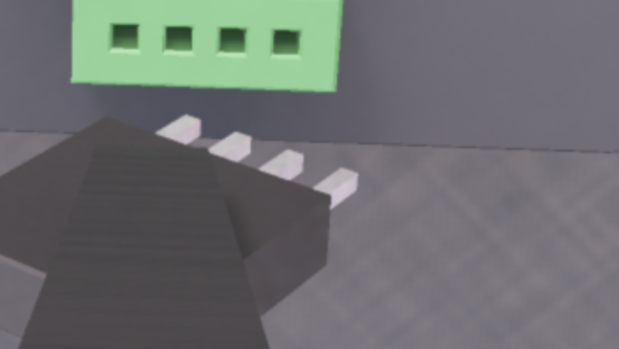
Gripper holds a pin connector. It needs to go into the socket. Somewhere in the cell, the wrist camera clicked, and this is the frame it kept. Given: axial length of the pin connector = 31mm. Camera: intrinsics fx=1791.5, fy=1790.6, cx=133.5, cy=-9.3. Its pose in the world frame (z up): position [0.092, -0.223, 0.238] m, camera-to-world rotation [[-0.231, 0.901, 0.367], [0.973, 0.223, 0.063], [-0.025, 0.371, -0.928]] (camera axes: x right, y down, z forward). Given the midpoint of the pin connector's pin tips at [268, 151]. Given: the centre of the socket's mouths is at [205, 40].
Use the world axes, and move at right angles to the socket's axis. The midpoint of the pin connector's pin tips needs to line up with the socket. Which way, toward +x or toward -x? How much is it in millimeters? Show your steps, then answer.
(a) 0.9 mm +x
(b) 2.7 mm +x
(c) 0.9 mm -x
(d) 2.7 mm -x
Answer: Move to the right ≈ -4.9 mm, along [-0.31, 0.95, 0.00]
Move further from the camera ≈ -0.6 mm, along [0.95, 0.31, 0.00]
x: -4.9 × -0.31 + -0.6 × 0.95 = 0.9 mm
So: a
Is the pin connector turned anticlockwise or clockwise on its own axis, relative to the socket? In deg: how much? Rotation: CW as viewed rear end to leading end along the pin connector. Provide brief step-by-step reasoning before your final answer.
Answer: Across its leading end, its midline runs from [268, 159] to [269, 143]
Matched to the socket, that would run from [268, 159] to [269, 143]
So it's rolled about 0°
So: 0°
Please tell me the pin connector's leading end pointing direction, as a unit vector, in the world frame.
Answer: [-0.12, 0.56, -0.82]
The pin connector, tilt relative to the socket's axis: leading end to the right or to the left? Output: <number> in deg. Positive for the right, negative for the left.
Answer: 35
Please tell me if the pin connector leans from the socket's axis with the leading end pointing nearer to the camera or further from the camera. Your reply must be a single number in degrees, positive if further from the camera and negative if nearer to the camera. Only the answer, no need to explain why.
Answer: 4
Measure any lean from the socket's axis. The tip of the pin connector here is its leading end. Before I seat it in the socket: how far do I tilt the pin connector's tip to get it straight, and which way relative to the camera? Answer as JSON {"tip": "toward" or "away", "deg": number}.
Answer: {"tip": "toward", "deg": 4}
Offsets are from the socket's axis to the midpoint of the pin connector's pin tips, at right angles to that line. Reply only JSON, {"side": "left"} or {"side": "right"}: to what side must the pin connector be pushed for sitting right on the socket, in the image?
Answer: {"side": "left"}
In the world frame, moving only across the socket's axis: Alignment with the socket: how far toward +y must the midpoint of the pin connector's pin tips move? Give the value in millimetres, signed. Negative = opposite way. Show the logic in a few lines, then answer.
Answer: Move to the right ≈ -4.9 mm, along [-0.31, 0.95, 0.00]
Move further from the camera ≈ -0.6 mm, along [0.95, 0.31, 0.00]
y: -4.9 × 0.95 + -0.6 × 0.31 = -4.8 mm
So: -4.8
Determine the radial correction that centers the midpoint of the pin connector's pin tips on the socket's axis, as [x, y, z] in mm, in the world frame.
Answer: [0.9, -4.8, 0.0]
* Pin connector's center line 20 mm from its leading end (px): [124, 246]
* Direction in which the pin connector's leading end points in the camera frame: [0.59, -0.29, 0.75]
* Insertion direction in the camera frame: [0.03, -0.37, 0.93]
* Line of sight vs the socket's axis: 23°
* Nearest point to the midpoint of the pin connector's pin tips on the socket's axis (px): [209, 148]
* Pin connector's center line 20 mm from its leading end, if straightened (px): [280, 277]
